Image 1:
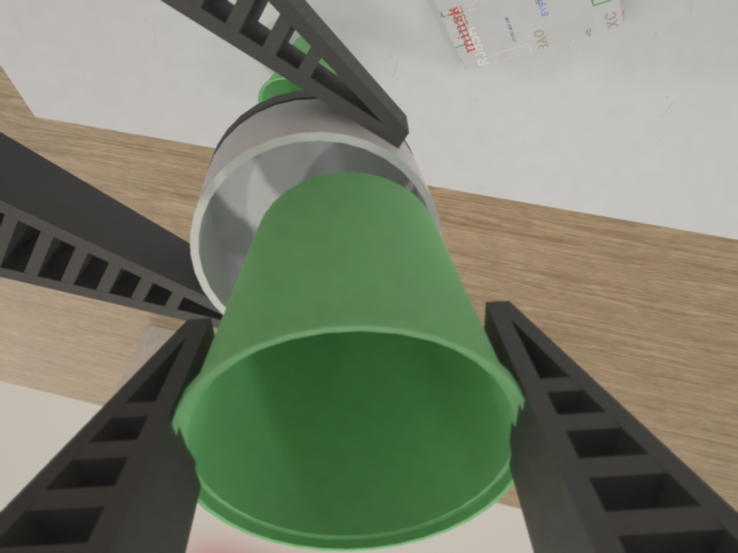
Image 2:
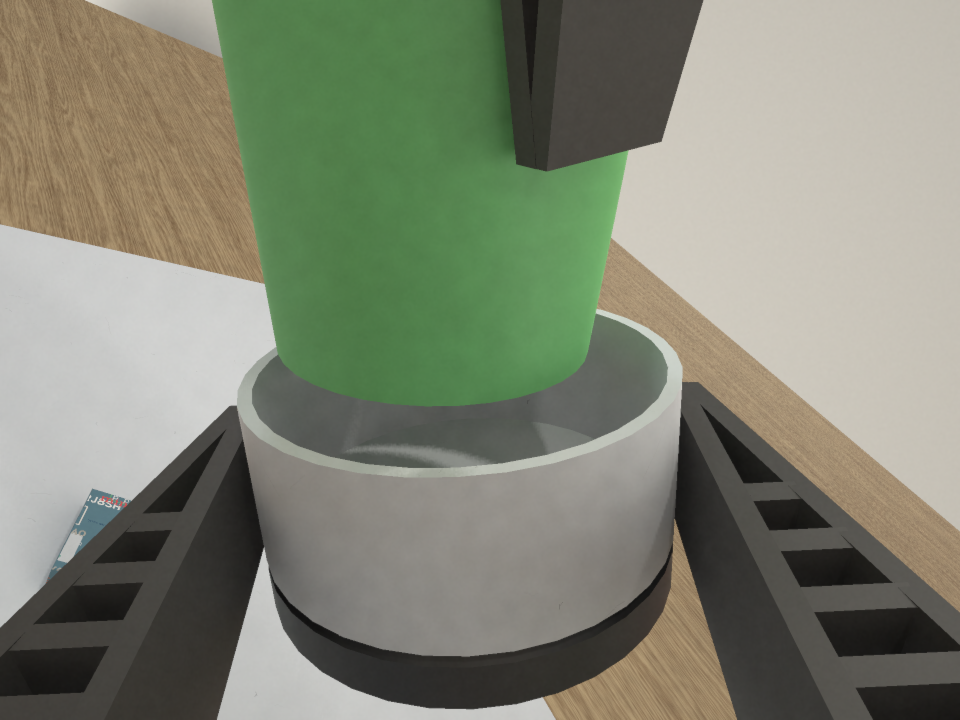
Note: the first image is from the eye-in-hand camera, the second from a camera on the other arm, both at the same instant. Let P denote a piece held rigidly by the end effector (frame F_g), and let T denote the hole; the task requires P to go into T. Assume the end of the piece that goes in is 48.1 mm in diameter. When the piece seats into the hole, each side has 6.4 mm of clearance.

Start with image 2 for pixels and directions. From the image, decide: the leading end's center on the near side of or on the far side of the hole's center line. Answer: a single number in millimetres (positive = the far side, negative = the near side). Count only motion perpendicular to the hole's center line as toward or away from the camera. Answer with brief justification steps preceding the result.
Image 2: leading end at [434, 336], hole at [459, 363]
Image 1: leading end at [347, 255], hole at [318, 253]
Let g be the gap along the axis, d the offset away from image 2's camera, and s the offset to the right in image 2
s ≈ -3.6 mm
In image 2 it looks 4.5 mm out along the axis: 0.92 g + 0.39 d + 0.01 s = 4.5
In image 1 it looks 7.4 mm across the axis (right is positive): 0.86 d - 0.51 s = 7.4
Solving: g = 2.2 mm, d = 6.5 mm
=> 6.5

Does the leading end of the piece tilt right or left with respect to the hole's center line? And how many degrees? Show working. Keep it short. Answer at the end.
Leading end at [434, 336]
30 mm back along its center line: [436, 140]
If it were straight, that would be at [418, 139]
The difference has a component of 17.7 px right
At about 7.06 px/mm, that's 17.7 / 7.06 = 2.5 mm
Its rear end leans asin(2.5 / 30) = 5° that way, so its leading end points left
=> 5 deg left

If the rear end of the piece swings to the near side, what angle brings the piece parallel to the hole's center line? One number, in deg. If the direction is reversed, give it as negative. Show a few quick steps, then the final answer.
If it were straight, the piece would be seen about 69° from end-on
It's seen about 68° from end-on
Its rear end leans 69 - 68 = 1° to the near side, so its leading end points to the far side
=> -1
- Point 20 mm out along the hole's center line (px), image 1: [321, 297]
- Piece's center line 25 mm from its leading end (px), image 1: [349, 319]
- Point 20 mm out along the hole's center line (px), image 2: [451, 232]
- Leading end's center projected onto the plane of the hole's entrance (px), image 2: [435, 349]
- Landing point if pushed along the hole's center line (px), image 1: [347, 251]
